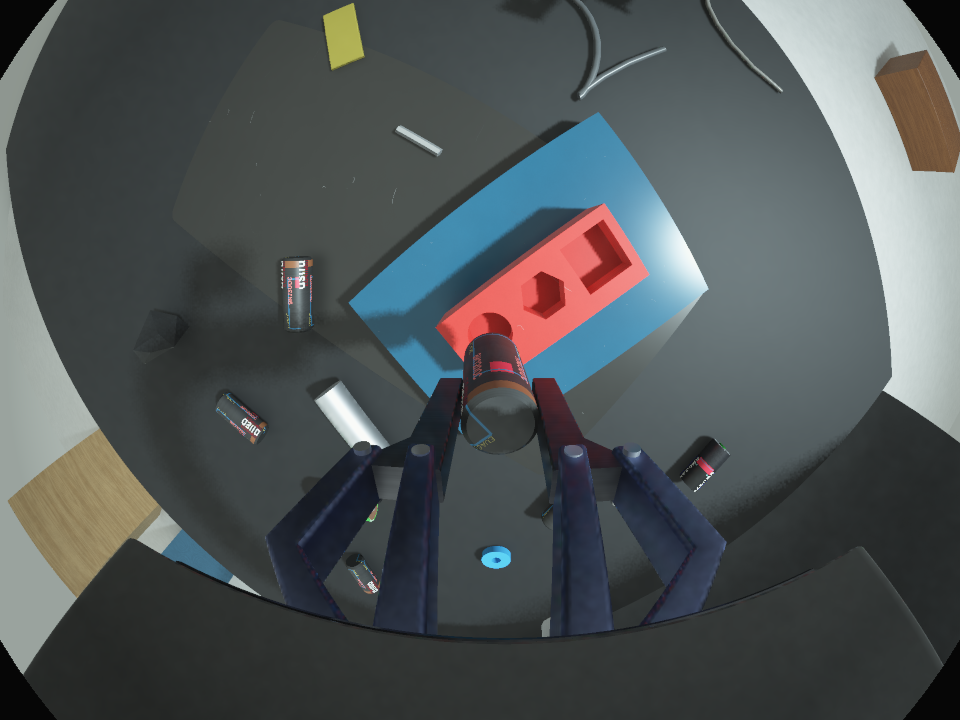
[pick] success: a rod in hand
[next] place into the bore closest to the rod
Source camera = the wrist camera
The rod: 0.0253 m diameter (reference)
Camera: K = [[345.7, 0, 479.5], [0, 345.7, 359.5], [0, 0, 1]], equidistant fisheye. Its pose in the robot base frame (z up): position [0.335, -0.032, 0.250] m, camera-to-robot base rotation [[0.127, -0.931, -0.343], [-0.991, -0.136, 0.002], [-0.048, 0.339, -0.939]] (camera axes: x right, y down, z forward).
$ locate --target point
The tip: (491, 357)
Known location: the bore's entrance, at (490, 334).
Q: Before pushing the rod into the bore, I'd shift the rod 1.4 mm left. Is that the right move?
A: Not yet. Swing the rod's rear end 4 degrees left and 2 degrees to the near side, pivoting on its tip. Then make that move, and guide it straight in.
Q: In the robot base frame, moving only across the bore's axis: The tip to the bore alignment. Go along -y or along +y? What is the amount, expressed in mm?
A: 1.4 mm +y
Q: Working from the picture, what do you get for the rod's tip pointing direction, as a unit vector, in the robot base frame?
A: [0.03, 0.07, -1.00]
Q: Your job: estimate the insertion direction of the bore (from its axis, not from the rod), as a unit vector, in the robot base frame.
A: [0.00, 0.00, -1.00]
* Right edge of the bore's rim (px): (512, 335)
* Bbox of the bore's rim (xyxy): [467, 312, 512, 355]
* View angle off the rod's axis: 22 degrees
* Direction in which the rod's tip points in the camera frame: [-0.02, -0.38, 0.93]
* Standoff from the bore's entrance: 37.5 mm
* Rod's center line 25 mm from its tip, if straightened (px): (490, 378)
